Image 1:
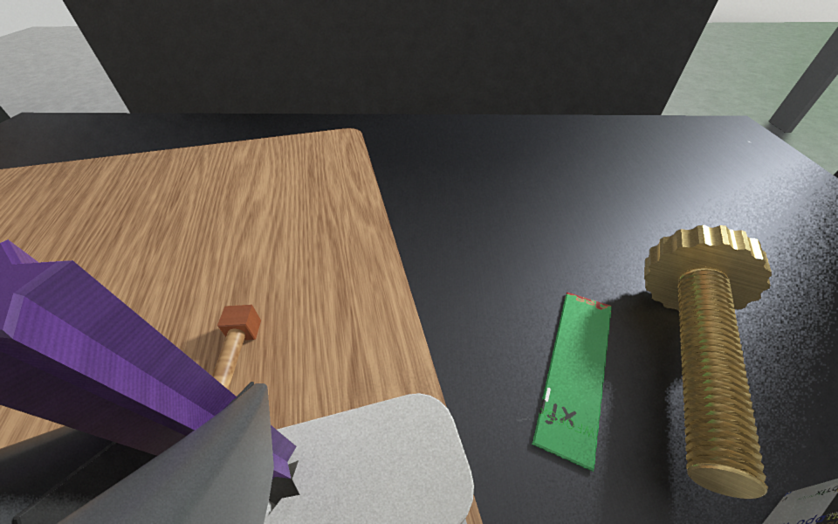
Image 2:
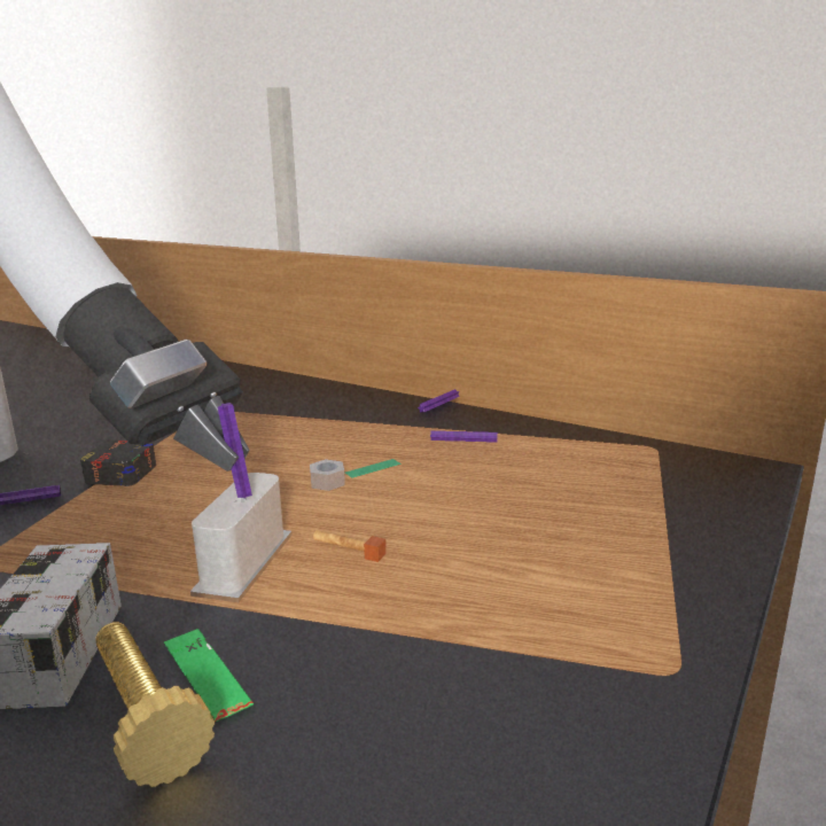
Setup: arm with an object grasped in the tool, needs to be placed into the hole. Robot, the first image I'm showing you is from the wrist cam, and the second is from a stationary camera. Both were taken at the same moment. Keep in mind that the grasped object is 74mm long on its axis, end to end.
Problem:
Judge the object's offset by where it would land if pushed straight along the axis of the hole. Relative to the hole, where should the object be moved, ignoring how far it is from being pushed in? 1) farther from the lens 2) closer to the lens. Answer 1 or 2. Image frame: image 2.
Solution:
1
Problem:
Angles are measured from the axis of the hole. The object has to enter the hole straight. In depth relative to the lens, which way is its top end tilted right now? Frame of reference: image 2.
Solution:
Away from the lens
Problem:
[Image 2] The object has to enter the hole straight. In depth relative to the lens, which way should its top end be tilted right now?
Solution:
Toward the lens
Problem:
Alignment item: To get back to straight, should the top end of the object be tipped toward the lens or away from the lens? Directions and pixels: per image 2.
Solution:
The top end should be tipped 3° toward the lens.
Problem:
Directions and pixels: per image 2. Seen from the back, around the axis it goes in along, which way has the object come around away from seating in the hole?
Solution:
Clockwise
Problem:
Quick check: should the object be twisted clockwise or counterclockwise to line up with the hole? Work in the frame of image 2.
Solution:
counterclockwise
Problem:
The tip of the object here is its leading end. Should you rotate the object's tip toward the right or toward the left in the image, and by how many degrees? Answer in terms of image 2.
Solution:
Toward the left, 6°
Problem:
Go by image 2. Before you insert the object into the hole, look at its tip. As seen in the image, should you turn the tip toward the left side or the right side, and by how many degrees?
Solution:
The left side, 6 degrees
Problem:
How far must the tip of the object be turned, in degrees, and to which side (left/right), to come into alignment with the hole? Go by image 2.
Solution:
6 degrees, left
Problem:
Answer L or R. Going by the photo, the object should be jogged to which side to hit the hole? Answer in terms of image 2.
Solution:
L
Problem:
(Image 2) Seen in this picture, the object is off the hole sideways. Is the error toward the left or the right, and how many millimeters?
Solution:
Toward the right, 3.1 mm
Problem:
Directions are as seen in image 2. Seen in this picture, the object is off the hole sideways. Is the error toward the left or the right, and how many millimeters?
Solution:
Toward the right, 3.1 mm
